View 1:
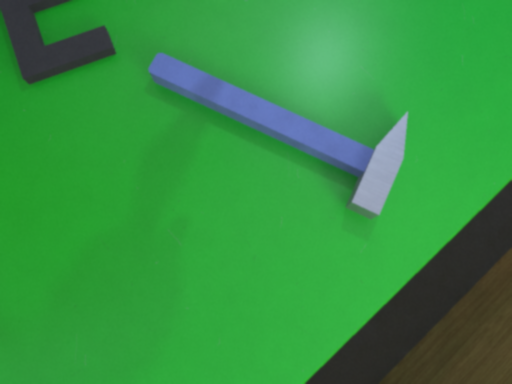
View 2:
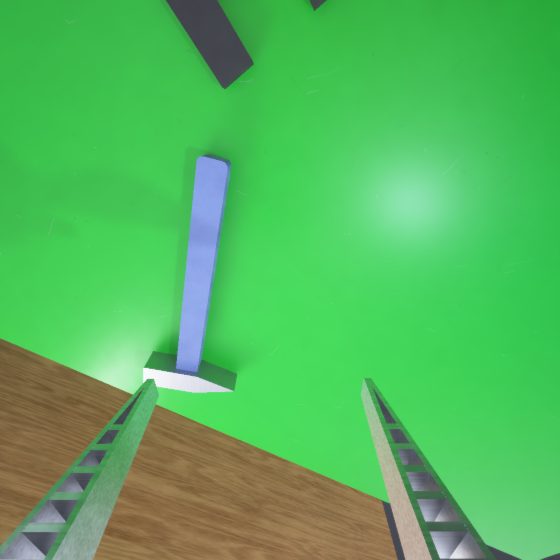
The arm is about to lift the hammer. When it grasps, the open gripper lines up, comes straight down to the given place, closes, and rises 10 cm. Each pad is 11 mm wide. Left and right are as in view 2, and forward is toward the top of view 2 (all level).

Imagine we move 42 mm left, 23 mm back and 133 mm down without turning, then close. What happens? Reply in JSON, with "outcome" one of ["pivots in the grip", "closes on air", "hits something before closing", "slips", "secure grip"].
{"outcome": "pivots in the grip"}

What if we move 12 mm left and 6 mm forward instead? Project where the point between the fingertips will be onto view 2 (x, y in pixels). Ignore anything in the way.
[230, 377]

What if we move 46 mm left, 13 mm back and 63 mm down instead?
[196, 324]

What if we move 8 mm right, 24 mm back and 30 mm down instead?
[278, 373]

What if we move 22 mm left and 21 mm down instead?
[219, 353]
